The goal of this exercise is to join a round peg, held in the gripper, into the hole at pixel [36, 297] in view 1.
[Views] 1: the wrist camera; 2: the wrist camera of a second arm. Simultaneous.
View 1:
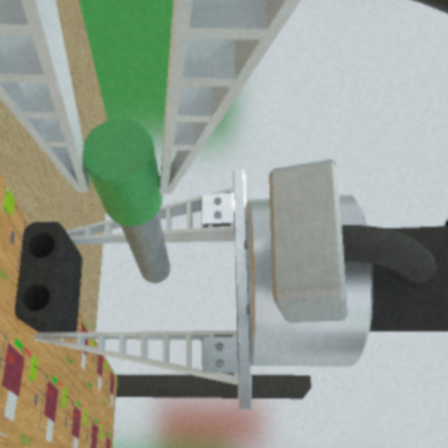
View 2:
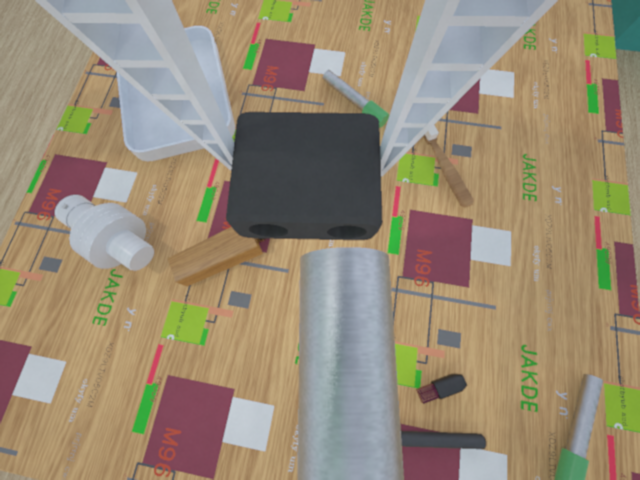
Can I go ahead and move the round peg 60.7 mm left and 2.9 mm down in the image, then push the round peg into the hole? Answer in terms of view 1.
Yes. It's already straight, so go ahead.
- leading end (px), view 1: (155, 268)
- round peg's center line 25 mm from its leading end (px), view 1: (148, 247)
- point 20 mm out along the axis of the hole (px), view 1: (21, 284)
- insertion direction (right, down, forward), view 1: [0.13, 0.30, 0.95]
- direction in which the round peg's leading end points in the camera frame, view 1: [0.14, 0.27, 0.95]
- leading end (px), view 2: (344, 259)
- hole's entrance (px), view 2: (346, 232)
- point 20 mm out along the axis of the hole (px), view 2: (346, 289)
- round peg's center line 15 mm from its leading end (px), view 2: (346, 367)
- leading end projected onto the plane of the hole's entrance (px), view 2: (344, 117)
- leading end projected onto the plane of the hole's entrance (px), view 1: (160, 286)
